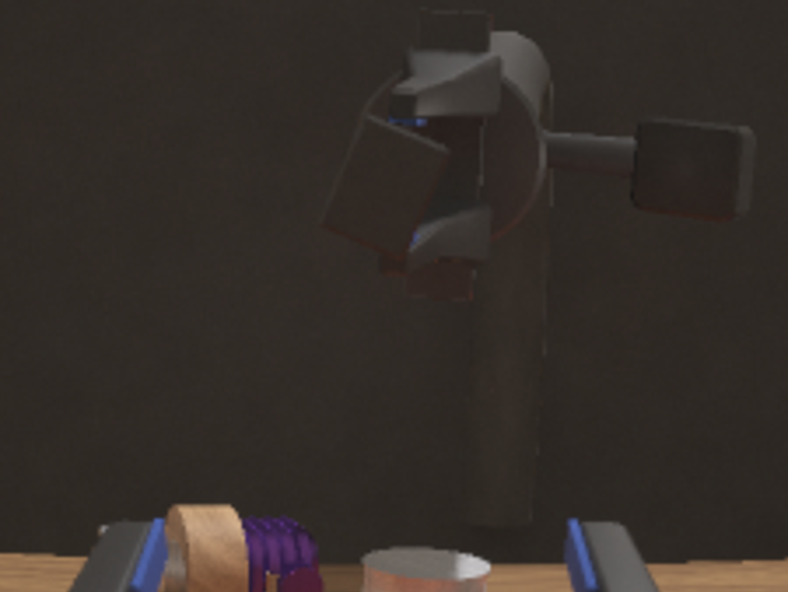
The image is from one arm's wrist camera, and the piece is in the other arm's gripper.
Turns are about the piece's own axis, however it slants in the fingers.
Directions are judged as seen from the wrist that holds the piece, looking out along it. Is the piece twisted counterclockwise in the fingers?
Yes
